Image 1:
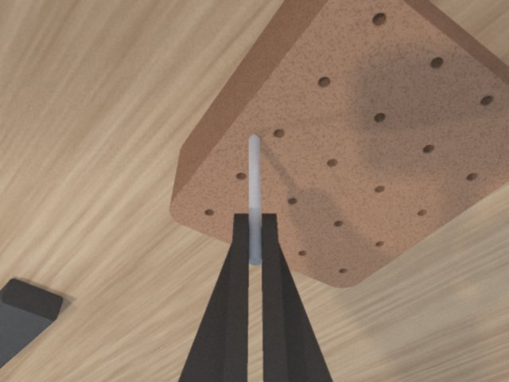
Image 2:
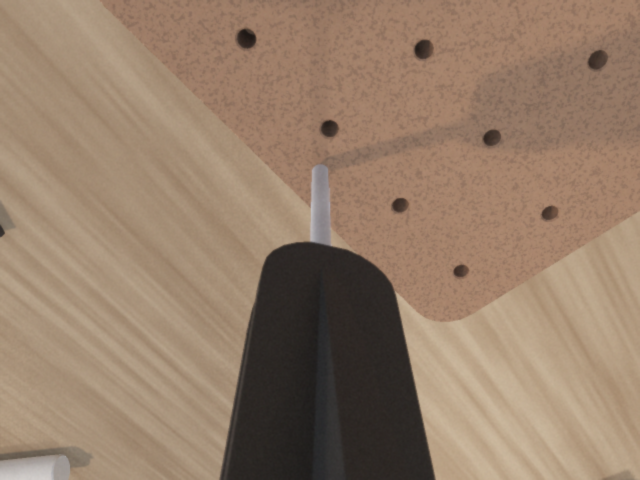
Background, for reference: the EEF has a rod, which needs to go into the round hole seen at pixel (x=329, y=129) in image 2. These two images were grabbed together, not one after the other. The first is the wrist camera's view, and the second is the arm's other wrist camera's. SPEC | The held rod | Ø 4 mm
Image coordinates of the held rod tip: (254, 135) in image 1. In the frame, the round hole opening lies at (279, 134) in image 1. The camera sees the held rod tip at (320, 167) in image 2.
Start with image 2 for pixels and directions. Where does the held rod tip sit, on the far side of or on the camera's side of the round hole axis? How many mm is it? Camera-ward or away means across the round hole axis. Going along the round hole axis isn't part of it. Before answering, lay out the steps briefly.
Image 2: tip at (320, 167), round hole at (329, 129)
Image 1: tip at (254, 135), round hole at (279, 134)
Let g be the gap along the axis, d the offset away from image 2's camera, and s the offset to the right in image 2
s ≈ -2.5 mm
In image 2 it looks 9.1 mm out along the axis: 0.35 g + 0.94 d + 0.02 s = 9.1
In image 1 it looks -0.1 mm out along the axis: 0.61 g + 0.15 d + 0.78 s = -0.1
Solving: g = 0.7 mm, d = 9.5 mm
Answer: 9.5 mm to the far side
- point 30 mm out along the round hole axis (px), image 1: (282, 187)
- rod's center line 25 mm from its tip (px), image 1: (254, 179)
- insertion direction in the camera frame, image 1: [0.00, -0.70, 0.71]
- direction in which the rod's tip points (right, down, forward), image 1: [-0.01, -0.70, 0.71]
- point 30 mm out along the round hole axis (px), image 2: (332, 185)
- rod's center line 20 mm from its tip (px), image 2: (320, 206)
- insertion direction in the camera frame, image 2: [0.00, -0.53, 0.85]
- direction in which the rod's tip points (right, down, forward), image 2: [0.00, -0.52, 0.85]
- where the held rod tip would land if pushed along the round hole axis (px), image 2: (320, 166)
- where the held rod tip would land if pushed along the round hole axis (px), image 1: (254, 134)

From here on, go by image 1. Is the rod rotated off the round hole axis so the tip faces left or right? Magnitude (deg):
0°

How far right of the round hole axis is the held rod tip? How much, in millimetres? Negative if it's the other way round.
-9.8

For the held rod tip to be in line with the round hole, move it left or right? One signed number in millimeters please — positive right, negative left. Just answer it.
9.8
